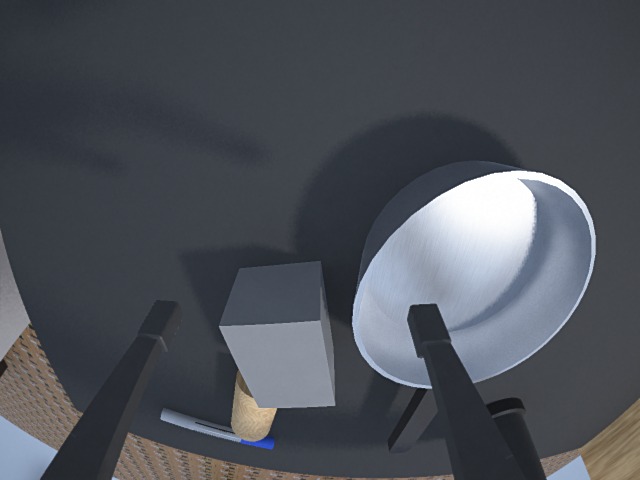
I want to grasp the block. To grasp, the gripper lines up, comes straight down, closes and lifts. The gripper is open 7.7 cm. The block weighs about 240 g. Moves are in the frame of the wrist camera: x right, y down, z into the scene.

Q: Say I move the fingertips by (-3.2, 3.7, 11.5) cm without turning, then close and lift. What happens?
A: A finger hits the block on the way in.

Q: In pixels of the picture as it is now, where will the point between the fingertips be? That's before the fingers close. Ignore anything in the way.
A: (261, 326)

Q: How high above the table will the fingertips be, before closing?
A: 1.5 cm

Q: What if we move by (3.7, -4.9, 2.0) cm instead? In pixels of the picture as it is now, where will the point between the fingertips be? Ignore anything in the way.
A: (389, 176)

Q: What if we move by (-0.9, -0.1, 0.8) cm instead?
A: (268, 306)

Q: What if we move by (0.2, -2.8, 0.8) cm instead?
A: (298, 229)
